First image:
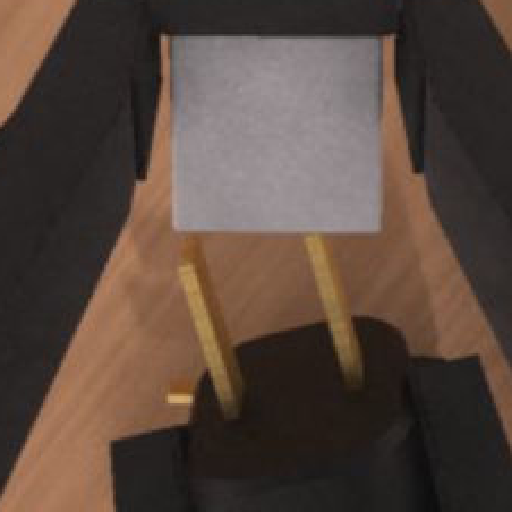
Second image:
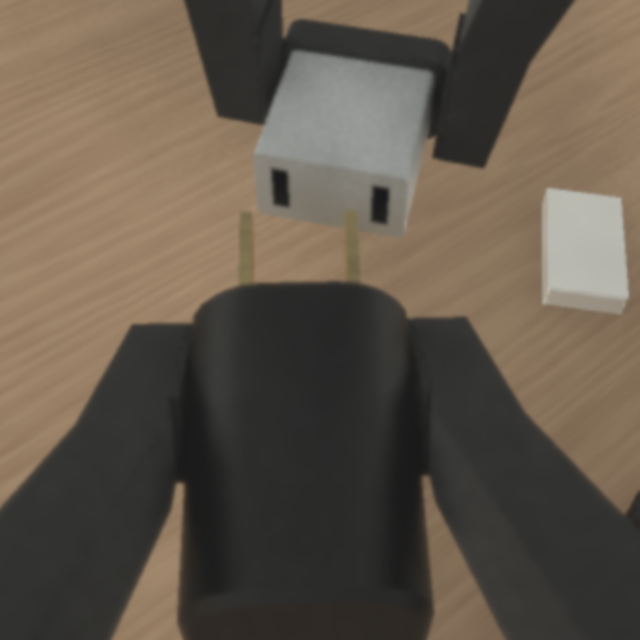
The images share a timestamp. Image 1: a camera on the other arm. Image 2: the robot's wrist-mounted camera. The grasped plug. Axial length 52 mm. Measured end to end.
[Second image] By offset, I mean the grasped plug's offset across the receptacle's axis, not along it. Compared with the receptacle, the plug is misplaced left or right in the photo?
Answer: Left
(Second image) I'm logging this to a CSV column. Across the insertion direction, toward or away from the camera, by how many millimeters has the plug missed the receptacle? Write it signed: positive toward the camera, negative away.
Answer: -2.7
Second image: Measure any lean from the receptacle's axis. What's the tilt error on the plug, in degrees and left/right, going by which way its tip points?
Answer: 14.6° left
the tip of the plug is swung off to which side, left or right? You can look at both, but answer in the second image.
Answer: left
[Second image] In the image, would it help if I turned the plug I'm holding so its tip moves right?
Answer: Yes
